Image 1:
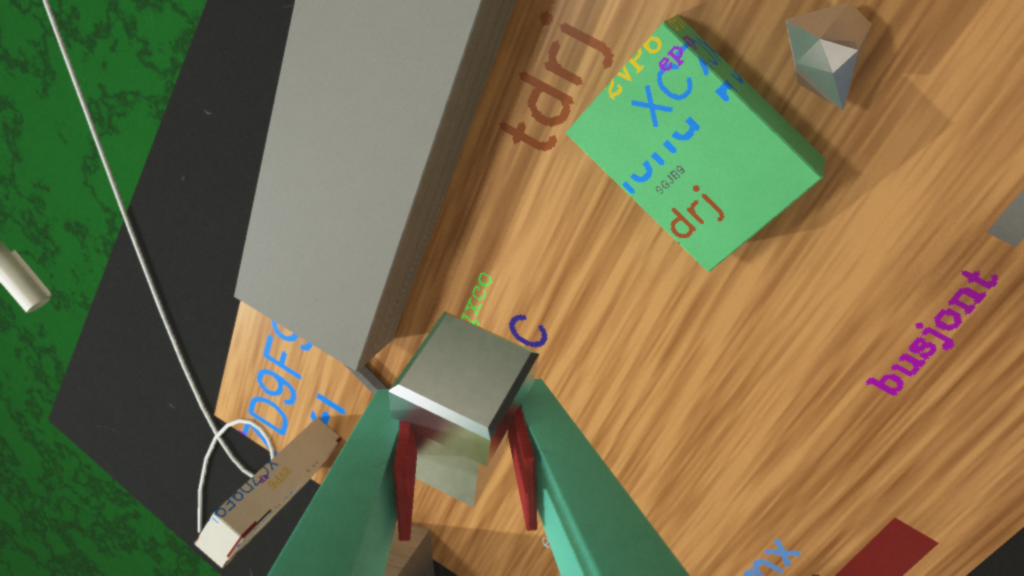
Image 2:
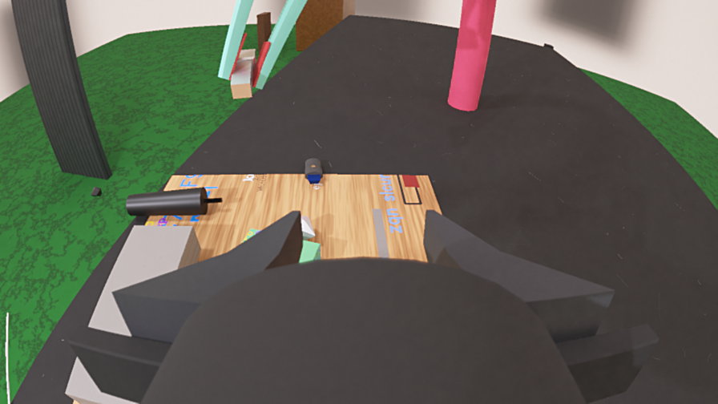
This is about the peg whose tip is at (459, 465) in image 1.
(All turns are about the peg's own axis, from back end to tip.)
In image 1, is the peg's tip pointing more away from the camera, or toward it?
away
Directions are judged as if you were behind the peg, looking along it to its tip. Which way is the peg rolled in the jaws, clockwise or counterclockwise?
clockwise
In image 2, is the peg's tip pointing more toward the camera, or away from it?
toward
